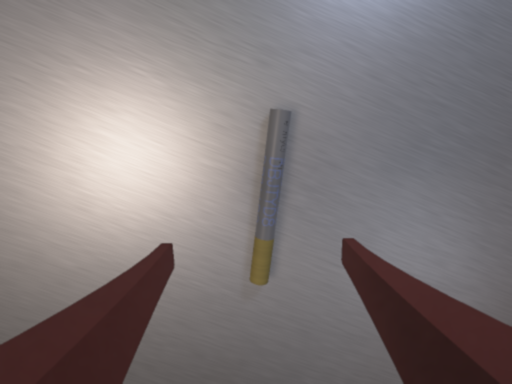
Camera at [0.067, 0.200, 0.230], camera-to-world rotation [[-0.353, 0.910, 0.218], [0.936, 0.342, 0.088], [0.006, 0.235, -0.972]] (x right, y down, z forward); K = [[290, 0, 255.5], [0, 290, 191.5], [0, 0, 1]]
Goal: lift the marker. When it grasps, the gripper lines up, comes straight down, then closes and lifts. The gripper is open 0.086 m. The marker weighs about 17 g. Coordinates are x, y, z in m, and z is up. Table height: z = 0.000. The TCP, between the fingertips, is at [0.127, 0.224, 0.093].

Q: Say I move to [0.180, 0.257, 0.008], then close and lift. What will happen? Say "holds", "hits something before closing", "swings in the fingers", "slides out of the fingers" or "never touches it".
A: holds
